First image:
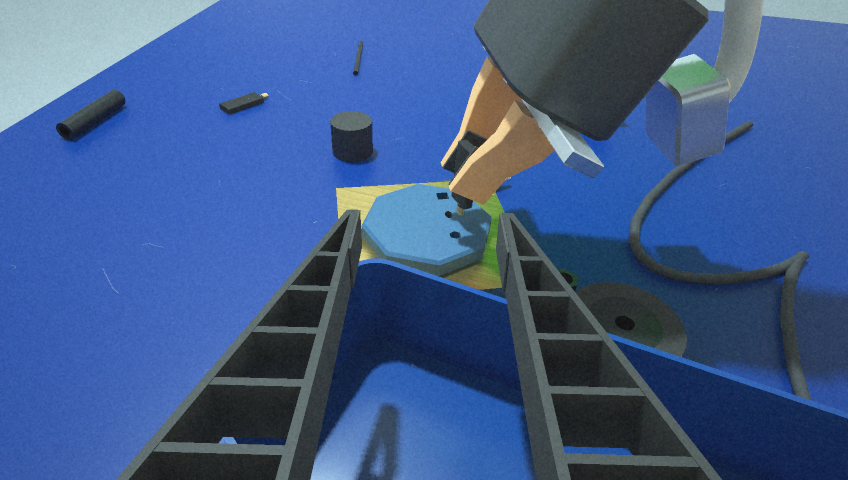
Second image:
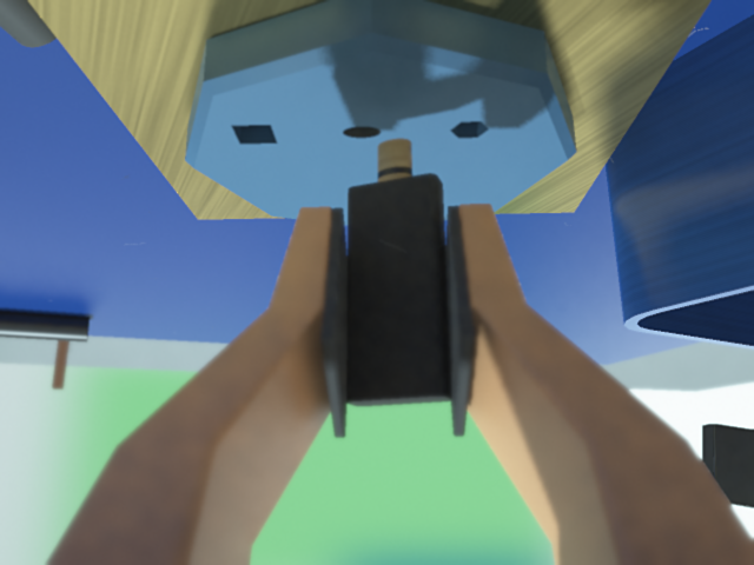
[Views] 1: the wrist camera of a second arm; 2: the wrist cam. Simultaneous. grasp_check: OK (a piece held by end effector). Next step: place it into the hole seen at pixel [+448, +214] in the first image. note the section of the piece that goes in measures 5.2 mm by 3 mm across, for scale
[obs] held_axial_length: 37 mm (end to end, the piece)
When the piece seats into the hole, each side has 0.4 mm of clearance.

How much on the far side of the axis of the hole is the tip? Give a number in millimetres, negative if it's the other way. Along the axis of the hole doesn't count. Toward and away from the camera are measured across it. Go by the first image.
-3.7
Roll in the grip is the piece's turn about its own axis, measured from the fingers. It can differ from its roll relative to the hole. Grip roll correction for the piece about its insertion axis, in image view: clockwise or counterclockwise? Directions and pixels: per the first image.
clockwise
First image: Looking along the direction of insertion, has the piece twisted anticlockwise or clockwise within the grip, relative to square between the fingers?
anticlockwise
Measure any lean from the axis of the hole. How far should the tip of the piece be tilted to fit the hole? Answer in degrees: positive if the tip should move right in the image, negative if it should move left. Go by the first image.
+2°
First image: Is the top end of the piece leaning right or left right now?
Right
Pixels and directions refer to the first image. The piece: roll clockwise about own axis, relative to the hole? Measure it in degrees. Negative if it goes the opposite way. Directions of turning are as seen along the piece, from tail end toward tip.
-19
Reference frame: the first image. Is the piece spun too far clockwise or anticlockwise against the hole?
anticlockwise
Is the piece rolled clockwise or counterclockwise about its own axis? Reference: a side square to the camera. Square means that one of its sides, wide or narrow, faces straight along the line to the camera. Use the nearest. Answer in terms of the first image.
counterclockwise
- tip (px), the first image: (459, 212)
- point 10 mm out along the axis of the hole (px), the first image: (449, 198)
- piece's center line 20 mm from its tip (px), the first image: (464, 178)
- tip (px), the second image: (394, 144)
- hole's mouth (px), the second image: (361, 132)
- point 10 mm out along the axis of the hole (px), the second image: (361, 192)
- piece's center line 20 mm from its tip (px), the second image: (396, 274)
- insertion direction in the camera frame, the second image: [-0.01, -0.96, 0.29]
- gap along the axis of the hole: 4.5 mm
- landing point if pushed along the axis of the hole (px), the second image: (393, 116)
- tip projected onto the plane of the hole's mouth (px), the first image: (459, 219)
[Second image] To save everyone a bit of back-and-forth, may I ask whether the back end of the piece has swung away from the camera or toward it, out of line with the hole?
Toward
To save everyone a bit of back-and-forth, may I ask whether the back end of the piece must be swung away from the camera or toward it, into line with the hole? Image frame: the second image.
Away
